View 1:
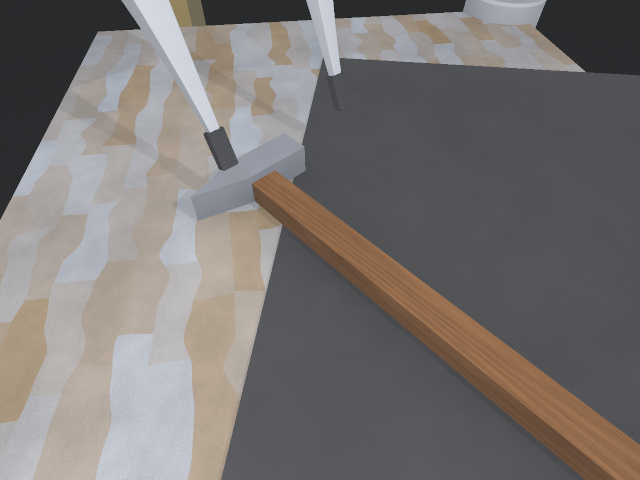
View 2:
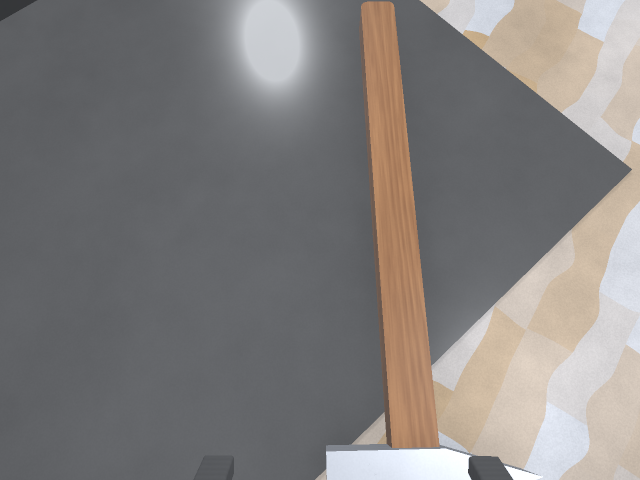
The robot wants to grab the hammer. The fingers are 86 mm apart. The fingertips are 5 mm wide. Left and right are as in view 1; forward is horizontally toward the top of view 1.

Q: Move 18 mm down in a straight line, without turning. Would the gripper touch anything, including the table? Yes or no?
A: Yes
